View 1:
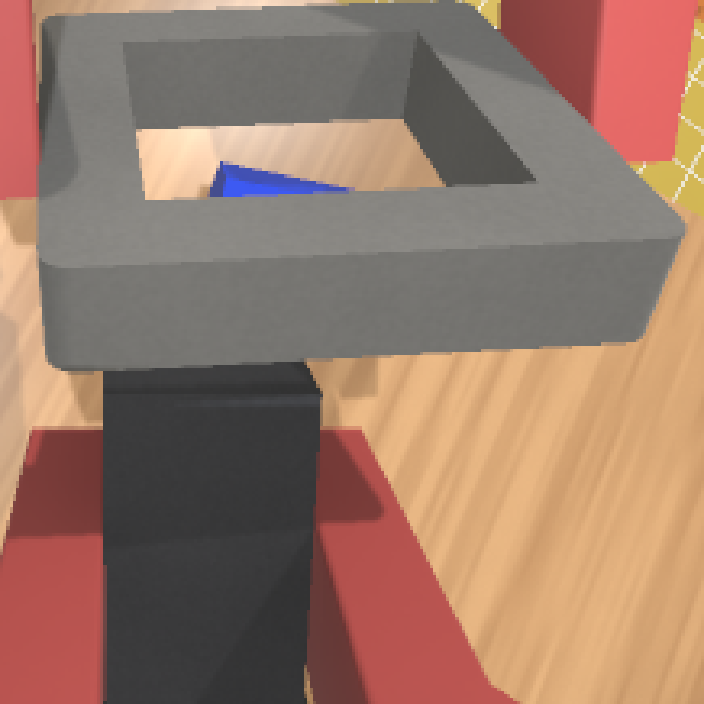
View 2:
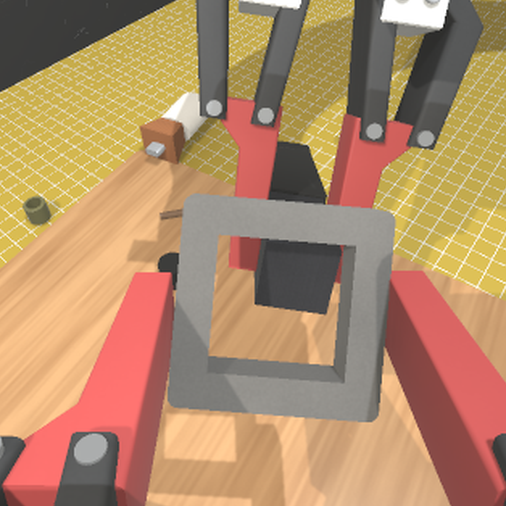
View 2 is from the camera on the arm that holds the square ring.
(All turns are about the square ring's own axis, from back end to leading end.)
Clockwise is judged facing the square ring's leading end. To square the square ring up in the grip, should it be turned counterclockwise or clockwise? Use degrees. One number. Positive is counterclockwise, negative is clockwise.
-5
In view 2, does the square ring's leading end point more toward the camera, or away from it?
Away
